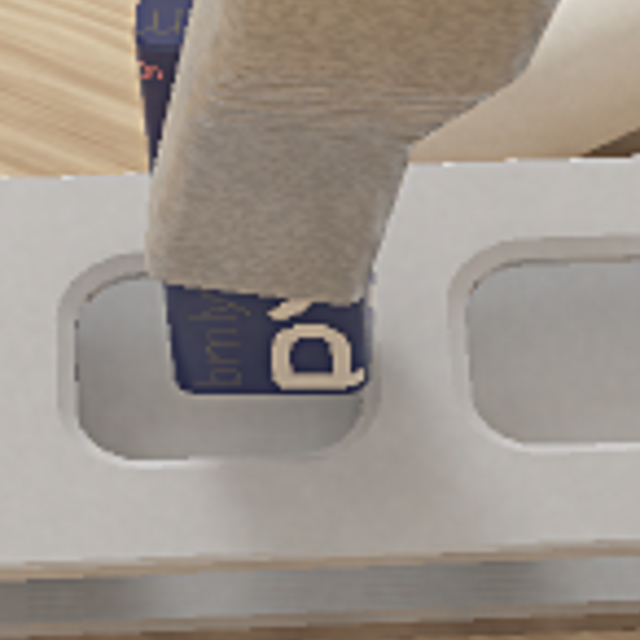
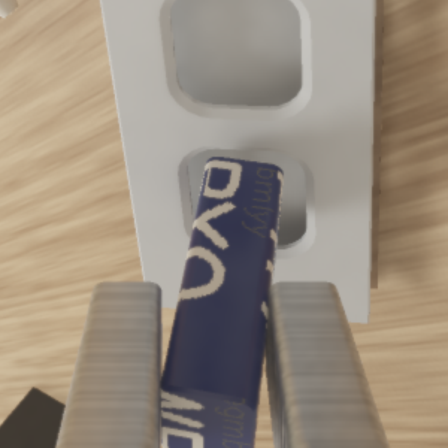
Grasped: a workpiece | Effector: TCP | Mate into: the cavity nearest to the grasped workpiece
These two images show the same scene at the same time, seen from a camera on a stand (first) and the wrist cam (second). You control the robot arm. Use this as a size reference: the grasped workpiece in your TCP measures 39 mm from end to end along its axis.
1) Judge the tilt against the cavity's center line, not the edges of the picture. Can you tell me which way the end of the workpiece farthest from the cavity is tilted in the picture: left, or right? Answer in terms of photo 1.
Left

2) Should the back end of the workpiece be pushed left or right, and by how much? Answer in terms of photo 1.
Right, 3°

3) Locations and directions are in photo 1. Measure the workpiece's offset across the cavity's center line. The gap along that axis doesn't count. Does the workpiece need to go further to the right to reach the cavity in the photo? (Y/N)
N

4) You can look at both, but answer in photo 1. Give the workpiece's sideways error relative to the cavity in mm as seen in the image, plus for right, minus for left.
+4.6 mm

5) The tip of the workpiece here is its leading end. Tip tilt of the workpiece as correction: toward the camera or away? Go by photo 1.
As correction, the tip should be tilted 2° away from the camera.

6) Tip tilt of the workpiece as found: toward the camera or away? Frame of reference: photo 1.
As found, the tip is tilted 2° toward the camera.

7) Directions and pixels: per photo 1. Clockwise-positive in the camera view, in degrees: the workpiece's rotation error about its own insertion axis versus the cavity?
5°

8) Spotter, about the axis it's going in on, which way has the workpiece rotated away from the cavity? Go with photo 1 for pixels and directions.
Clockwise

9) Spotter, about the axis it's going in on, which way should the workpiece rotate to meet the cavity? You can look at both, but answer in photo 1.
Counterclockwise
